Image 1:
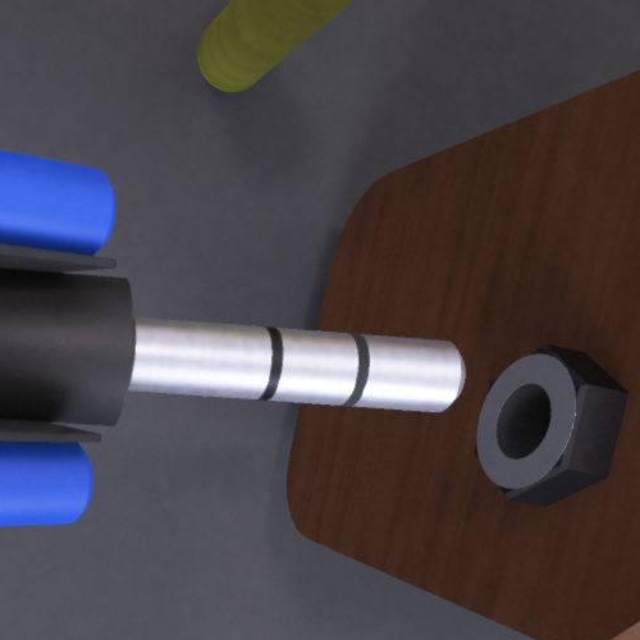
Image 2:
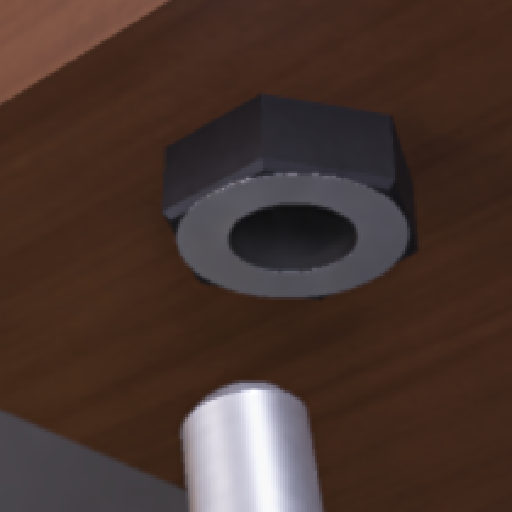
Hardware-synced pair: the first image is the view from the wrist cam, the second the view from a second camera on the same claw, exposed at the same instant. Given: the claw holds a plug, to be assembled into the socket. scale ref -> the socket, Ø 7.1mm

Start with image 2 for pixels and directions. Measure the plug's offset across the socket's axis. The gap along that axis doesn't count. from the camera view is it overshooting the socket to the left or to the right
to the left

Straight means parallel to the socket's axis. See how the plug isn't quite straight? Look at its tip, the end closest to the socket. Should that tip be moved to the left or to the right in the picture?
Right

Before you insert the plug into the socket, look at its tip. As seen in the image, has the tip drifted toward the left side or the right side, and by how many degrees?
The left side, 7 degrees

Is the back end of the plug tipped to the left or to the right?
right

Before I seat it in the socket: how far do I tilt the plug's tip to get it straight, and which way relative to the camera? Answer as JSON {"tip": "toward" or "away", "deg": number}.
{"tip": "toward", "deg": 2}

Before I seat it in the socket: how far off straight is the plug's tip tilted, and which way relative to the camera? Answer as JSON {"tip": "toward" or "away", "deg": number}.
{"tip": "away", "deg": 2}

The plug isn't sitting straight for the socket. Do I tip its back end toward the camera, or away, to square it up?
Away
